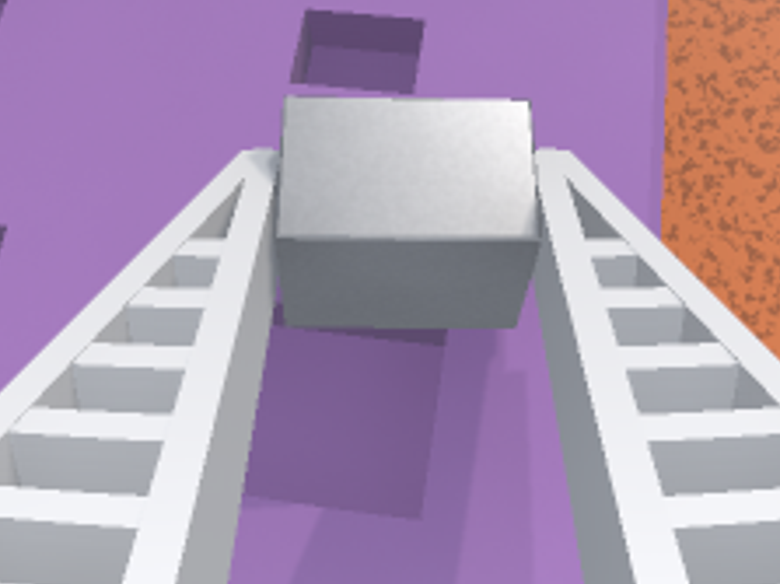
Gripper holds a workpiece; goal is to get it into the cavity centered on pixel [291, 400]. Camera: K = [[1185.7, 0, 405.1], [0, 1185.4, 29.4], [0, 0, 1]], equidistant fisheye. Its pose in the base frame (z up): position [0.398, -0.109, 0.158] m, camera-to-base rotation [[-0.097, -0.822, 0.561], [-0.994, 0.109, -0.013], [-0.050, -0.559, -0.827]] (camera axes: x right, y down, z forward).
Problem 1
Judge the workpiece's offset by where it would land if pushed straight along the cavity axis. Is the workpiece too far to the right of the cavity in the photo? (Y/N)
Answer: Y
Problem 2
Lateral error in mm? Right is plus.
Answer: 16.0 mm
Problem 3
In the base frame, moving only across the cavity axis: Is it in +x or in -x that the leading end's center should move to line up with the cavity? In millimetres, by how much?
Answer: -x, 14.2 mm
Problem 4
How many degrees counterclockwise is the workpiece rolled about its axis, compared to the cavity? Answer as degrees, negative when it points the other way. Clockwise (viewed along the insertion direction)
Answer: +9
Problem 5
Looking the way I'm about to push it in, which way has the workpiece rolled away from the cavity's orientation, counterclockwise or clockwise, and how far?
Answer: Counterclockwise, 9°.
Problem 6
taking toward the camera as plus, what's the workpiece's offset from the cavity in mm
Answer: -11.5 mm
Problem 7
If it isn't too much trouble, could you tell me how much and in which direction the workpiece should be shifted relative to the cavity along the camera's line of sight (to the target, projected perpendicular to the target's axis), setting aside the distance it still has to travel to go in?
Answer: 11.5 mm toward the camera
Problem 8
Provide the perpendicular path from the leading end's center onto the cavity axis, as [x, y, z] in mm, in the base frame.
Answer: [-14.2, 13.7, 0.0]
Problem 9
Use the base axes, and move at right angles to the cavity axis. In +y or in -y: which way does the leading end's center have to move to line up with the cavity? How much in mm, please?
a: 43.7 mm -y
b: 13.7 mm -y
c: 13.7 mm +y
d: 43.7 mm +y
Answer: c
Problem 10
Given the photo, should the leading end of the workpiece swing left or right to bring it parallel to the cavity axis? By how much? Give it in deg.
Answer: right, 6°
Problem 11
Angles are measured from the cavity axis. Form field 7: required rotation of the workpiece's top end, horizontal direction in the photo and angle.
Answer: Left, 6°
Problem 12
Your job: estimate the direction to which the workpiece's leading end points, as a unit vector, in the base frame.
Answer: [-0.06, 0.10, -0.99]
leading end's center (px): (400, 263)
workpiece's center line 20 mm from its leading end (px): (407, 173)
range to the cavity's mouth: 13.4 cm
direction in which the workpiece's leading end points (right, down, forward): [-0.04, 0.61, 0.79]
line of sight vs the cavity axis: 18°
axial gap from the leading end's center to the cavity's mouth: 2.7 mm
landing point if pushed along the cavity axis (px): (401, 272)
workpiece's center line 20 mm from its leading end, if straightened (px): (389, 185)
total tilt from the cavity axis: 7°
